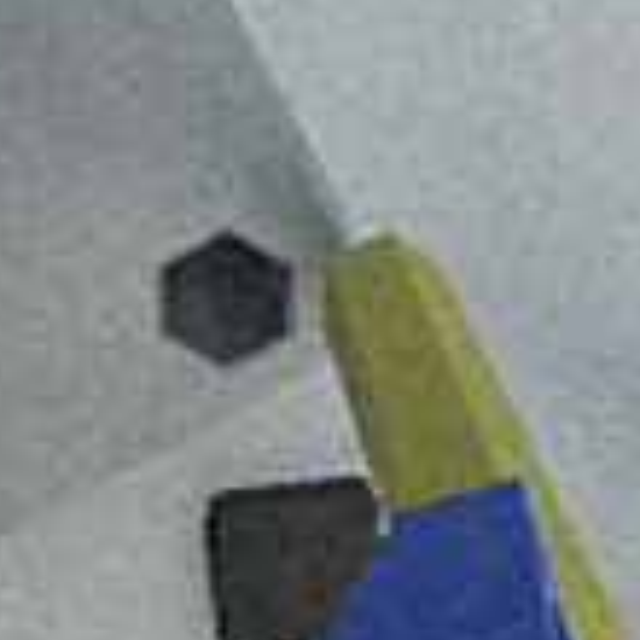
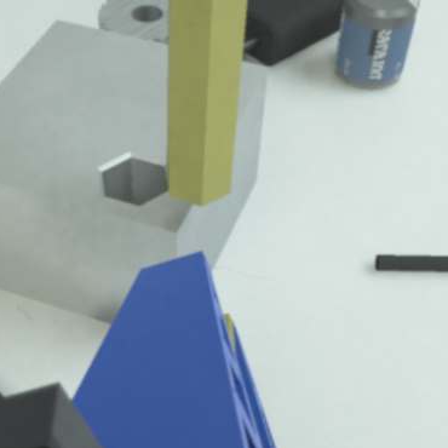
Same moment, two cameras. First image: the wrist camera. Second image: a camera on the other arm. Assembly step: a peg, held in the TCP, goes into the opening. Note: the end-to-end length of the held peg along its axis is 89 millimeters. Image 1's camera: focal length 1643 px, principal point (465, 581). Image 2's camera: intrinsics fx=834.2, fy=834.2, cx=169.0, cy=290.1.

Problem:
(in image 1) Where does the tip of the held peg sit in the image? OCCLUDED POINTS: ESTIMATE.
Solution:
(380, 291)

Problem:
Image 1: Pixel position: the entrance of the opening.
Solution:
(226, 304)

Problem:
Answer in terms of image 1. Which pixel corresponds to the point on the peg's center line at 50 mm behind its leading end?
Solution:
(450, 465)

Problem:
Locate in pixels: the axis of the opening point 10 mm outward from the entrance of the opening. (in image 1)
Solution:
(232, 334)

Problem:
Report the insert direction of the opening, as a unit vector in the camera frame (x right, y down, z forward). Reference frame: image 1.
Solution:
[-0.20, -0.54, 0.82]

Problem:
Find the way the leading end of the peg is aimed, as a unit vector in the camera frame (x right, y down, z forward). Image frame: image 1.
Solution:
[-0.20, -0.53, 0.82]

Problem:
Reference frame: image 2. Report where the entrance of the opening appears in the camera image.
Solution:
(134, 178)

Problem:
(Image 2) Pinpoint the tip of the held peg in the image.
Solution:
(198, 184)

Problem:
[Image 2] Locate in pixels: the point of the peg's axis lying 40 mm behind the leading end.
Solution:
(204, 48)

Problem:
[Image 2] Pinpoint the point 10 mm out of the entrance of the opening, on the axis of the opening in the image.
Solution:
(133, 149)

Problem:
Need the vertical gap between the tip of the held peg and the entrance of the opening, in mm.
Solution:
8.8 mm

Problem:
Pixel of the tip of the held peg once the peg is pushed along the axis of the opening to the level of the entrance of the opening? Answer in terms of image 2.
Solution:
(197, 209)

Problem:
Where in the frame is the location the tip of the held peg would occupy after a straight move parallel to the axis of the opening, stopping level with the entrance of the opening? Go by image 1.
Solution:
(371, 267)

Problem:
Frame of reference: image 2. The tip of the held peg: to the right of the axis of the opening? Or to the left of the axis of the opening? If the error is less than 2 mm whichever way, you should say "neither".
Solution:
Right

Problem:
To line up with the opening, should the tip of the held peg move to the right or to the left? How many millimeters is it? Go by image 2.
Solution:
Left, 16.8 mm

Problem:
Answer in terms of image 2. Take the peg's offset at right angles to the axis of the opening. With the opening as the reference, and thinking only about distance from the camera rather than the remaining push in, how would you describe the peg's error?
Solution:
Closer to the camera than the target

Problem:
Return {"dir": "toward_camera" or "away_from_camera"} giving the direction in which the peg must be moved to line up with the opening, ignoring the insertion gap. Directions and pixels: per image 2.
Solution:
{"dir": "away_from_camera"}

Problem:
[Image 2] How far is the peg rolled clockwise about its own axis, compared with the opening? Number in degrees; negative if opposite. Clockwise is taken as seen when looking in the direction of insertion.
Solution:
4

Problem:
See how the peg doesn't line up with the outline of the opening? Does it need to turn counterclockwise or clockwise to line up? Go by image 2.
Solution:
counterclockwise

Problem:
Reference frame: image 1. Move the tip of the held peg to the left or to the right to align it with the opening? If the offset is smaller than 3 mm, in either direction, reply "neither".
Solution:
Left
